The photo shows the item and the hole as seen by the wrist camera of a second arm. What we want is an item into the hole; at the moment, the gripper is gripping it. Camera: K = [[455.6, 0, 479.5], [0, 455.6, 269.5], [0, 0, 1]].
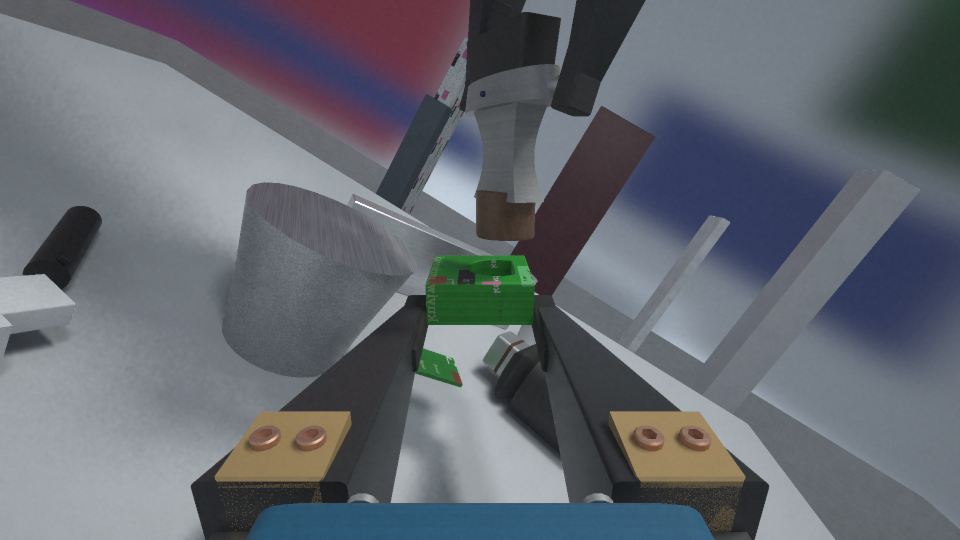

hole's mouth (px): (496, 266)
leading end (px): (506, 236)
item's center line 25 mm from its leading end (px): (507, 165)
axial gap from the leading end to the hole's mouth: 13.8 mm
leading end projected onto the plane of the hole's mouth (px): (505, 272)

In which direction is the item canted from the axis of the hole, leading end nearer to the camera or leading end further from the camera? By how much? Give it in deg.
nearer, 4°

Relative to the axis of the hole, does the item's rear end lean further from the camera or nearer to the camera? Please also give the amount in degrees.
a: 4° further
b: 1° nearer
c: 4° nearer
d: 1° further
a

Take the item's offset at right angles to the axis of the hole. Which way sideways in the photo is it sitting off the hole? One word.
right

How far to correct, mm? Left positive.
3.4 mm

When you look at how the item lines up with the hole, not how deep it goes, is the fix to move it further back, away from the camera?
Yes

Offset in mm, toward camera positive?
7.1 mm

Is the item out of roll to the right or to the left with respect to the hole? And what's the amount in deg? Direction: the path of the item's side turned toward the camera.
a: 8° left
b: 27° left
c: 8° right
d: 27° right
d
